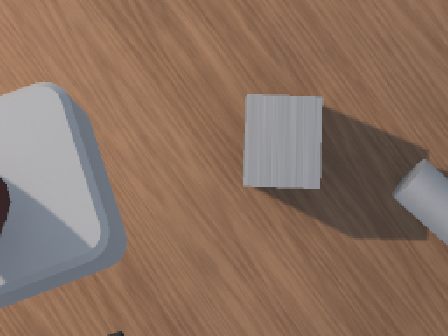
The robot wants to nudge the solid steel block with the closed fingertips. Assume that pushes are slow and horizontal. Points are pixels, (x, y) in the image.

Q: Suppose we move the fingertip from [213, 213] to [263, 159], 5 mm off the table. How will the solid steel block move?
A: It slides along with almost no turn.
